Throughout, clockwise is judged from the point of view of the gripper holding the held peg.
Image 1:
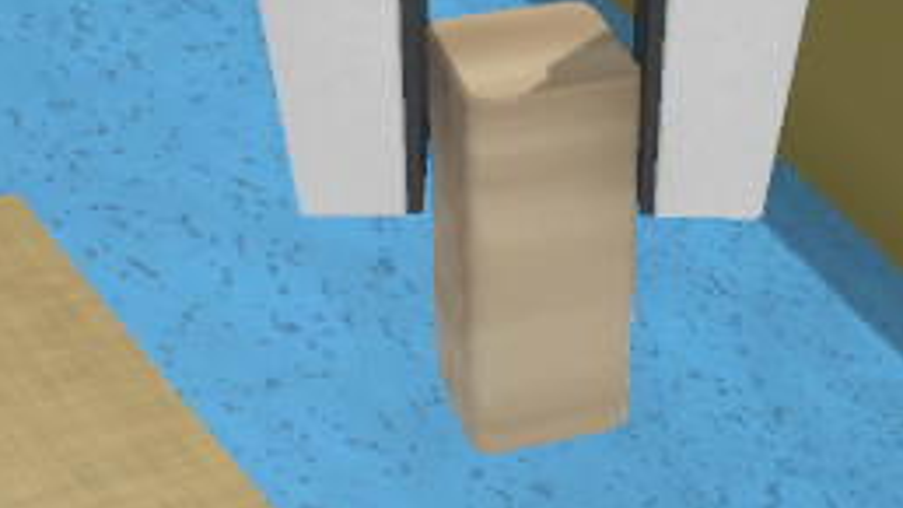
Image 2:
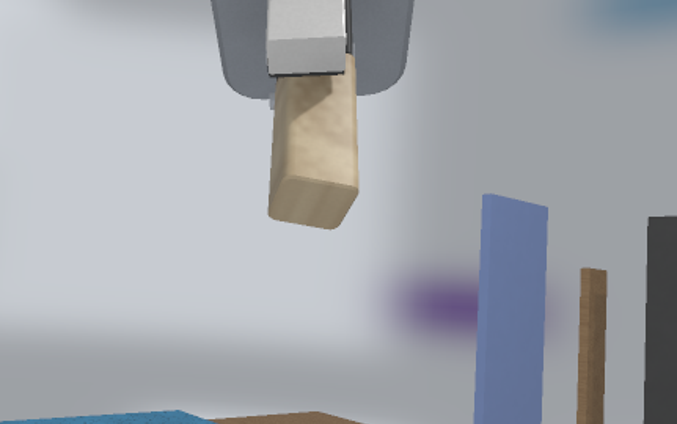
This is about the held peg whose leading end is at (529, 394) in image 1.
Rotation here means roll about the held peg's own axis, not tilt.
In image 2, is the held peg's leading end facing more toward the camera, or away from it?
Toward

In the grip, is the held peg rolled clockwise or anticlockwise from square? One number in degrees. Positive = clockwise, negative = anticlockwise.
-18
